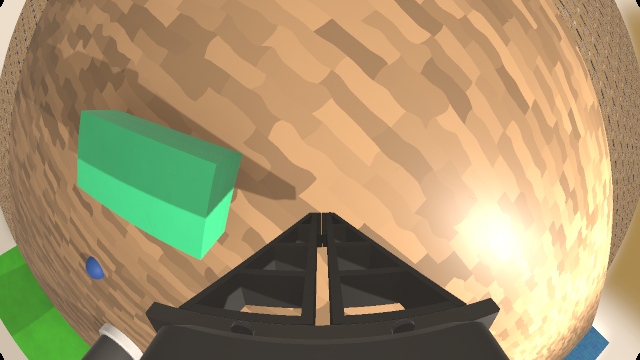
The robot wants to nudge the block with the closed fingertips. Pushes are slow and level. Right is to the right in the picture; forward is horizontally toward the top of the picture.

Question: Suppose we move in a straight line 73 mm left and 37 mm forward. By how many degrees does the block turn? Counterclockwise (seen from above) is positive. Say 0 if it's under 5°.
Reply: 13

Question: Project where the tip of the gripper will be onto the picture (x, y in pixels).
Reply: (196, 155)

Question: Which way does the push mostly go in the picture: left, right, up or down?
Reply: left

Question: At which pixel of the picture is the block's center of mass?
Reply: (143, 171)
